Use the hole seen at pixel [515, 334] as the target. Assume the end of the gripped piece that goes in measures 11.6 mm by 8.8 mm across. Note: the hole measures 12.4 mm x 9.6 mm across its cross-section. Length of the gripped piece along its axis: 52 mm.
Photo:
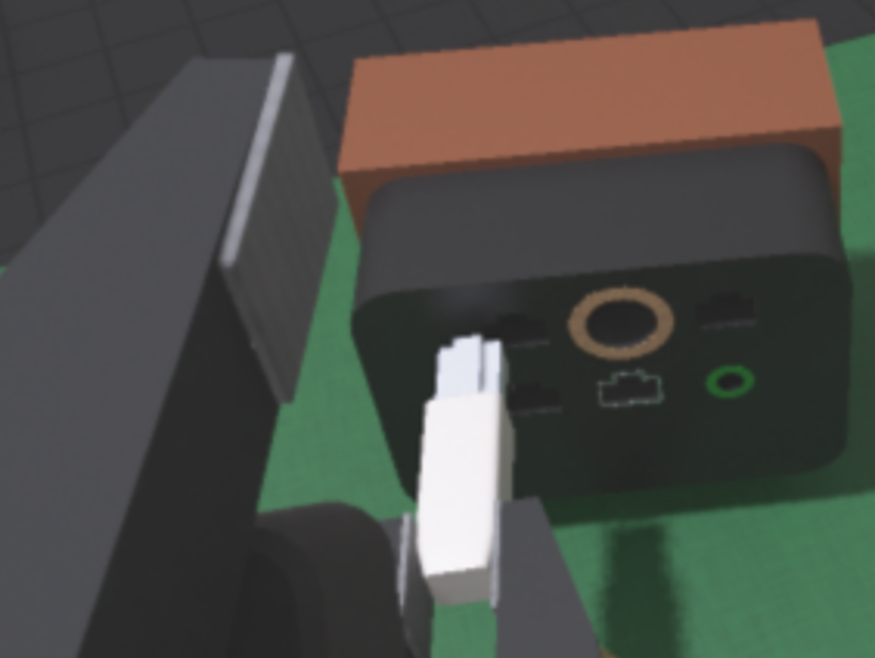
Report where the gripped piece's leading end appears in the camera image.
[473, 356]
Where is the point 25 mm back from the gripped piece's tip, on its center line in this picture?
[468, 459]
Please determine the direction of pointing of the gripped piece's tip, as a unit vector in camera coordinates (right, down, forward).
[-0.10, -0.67, 0.74]
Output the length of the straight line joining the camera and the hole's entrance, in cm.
27.9 cm
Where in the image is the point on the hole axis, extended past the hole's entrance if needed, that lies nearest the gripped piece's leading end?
[515, 350]
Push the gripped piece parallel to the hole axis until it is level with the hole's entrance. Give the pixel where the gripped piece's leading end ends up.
[474, 339]
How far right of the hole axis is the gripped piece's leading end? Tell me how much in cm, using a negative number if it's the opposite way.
-0.79
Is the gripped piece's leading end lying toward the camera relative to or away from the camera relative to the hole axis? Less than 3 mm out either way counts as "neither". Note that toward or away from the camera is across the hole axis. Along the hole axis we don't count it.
neither
